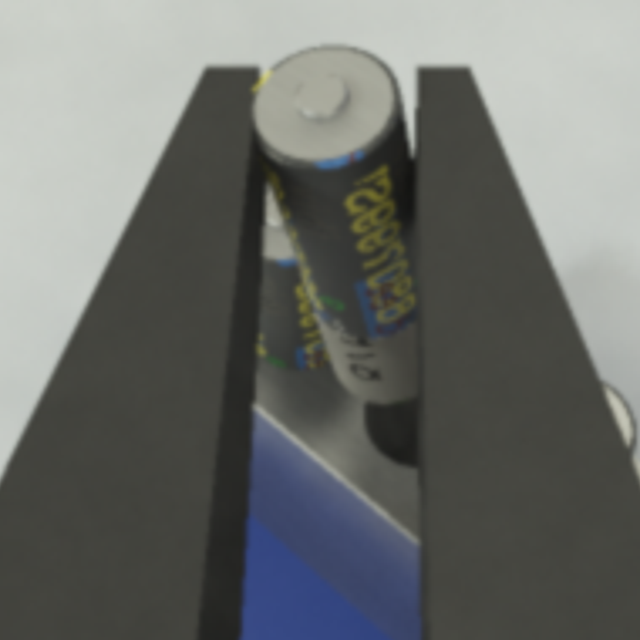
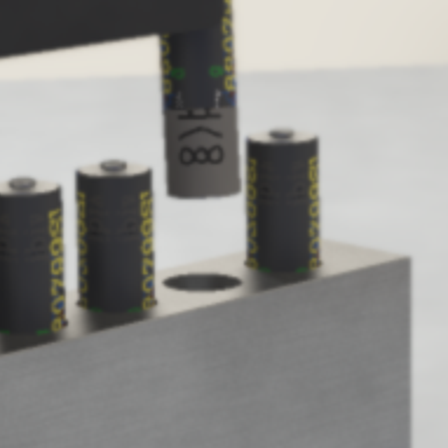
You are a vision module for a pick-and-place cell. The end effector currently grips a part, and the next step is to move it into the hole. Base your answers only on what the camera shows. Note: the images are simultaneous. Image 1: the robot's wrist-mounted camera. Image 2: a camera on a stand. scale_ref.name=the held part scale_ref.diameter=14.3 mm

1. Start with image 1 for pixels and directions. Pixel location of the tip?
(390, 351)

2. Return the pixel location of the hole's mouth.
(420, 414)

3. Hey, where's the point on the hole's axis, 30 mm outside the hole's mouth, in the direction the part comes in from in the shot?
(419, 294)

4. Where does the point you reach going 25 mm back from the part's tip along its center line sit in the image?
(361, 245)

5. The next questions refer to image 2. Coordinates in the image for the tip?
(204, 195)

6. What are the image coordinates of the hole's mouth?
(202, 282)

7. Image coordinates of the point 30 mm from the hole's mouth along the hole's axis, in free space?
(199, 128)

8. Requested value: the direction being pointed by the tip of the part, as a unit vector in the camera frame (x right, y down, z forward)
[0.06, 0.99, 0.08]

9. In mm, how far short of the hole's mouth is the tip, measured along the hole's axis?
16.3 mm

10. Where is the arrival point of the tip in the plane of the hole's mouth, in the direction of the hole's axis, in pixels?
(205, 277)

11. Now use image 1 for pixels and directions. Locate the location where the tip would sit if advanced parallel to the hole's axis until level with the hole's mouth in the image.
(393, 412)

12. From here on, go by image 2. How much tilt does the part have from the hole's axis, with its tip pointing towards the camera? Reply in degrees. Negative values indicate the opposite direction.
6

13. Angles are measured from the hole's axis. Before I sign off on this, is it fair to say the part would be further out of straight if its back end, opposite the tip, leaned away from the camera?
Yes

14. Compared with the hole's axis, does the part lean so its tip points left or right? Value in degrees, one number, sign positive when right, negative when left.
2

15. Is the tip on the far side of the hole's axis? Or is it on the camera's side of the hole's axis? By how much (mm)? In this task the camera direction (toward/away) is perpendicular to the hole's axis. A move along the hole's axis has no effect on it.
3.6 mm to the far side

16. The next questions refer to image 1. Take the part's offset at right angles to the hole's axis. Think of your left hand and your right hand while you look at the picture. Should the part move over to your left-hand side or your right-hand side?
It should move over to the right-hand side.
